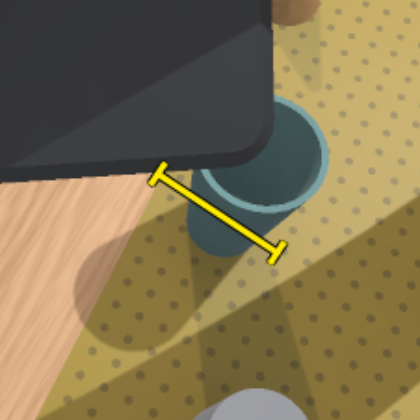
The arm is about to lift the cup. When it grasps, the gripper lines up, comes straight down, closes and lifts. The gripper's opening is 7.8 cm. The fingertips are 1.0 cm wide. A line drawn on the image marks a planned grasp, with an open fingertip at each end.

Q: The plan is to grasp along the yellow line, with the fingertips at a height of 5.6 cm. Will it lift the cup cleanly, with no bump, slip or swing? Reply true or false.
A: true
